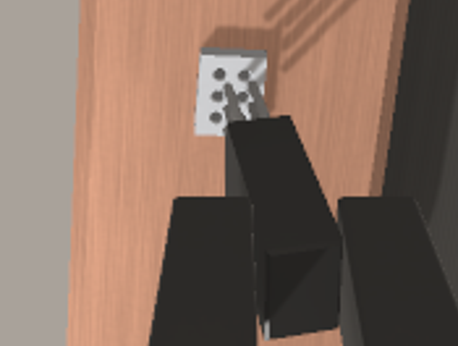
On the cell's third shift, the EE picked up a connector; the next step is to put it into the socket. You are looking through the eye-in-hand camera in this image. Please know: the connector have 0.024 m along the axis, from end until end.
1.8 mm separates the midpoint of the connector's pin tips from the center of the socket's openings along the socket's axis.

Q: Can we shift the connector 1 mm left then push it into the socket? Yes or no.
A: No. Tilt the connector's rear end 9 deg left and 2 deg closer to the camera, pivoting on its tip. Turn it 4 deg clockwise, as seen from its rear end. Then make that move, and push it straight in.
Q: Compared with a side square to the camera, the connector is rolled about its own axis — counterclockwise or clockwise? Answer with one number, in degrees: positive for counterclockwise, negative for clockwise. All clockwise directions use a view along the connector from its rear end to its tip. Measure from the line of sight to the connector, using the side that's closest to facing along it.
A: -17
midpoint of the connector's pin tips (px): (239, 107)
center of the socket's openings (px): (230, 96)
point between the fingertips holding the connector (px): (293, 246)
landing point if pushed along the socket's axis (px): (238, 97)
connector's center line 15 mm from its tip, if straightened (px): (248, 209)
